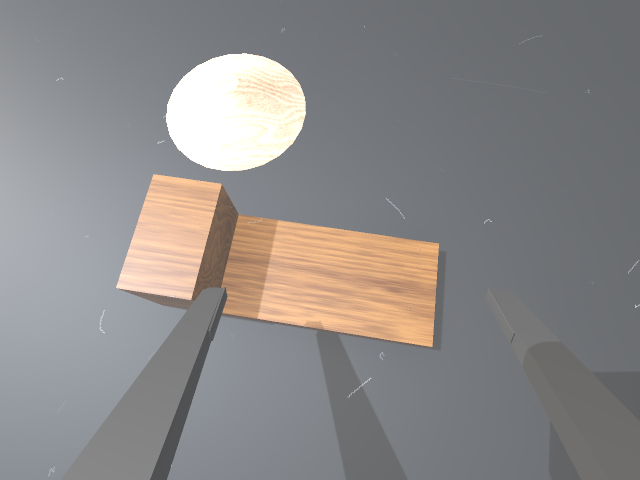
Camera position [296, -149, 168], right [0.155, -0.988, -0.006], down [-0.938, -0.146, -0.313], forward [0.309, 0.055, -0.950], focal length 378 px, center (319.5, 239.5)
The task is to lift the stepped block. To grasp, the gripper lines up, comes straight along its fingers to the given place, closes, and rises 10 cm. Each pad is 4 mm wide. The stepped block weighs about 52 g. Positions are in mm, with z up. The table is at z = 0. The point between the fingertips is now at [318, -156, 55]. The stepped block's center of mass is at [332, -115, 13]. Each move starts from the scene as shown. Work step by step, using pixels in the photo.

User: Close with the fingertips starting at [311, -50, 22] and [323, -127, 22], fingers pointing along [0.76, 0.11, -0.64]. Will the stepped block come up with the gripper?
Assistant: Open fingertips: [80, 282] and [278, 283]
Their height above the table: 22 mm
Way in: clear.
The fingers overlap it by 14 mm from their tips.
Width at the pads: 27 mm
Once gripped, the pads press on it head-on.
Weight: about 52 g
Center of mass: [255, 263]
The pads can hold that.
Answer: Yes

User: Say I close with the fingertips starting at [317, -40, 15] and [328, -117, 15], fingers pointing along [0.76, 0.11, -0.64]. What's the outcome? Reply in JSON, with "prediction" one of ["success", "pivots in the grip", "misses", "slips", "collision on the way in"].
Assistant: Open fingertips: [70, 270] and [257, 271]
Their height above the table: 15 mm
Way in: clear.
The fingers overlap it by 22 mm from their tips.
Width at the pads: 28 mm
Once gripped, the pads press on it about 5° from head-on.
Weight: about 52 g
Center of mass: [255, 263]
The pads can hold that.
Answer: {"prediction": "success"}

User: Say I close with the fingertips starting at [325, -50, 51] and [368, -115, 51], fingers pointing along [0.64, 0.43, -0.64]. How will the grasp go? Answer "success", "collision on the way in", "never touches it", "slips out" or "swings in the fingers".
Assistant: Open fingertips: [39, 225] and [258, 138]
Their height above the table: 51 mm
Way in: clear.
Between the pads: nothing. They close 13 mm to the side of it.
Answer: never touches it
